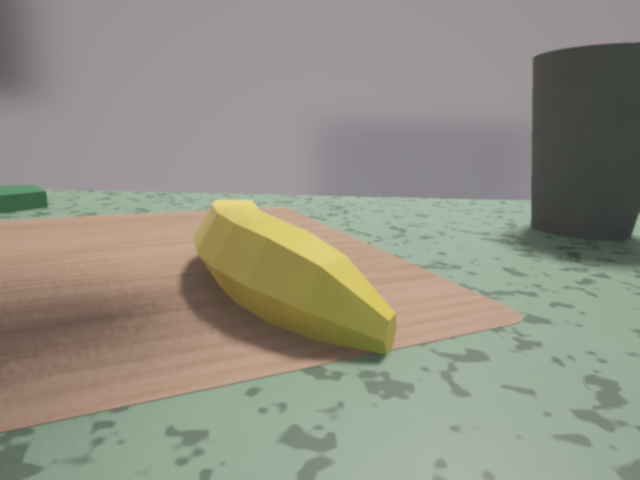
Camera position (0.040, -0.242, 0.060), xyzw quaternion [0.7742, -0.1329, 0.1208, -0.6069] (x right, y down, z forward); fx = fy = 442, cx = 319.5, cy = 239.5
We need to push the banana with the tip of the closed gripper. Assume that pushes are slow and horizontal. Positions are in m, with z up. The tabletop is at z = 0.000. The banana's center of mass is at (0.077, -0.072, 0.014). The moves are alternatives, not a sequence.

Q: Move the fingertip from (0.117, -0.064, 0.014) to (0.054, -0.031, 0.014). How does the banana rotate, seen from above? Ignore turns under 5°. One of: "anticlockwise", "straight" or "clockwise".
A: anticlockwise

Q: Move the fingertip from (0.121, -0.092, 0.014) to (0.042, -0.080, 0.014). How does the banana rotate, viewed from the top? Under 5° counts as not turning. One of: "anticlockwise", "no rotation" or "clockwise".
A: clockwise

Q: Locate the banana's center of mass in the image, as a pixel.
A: (254, 249)
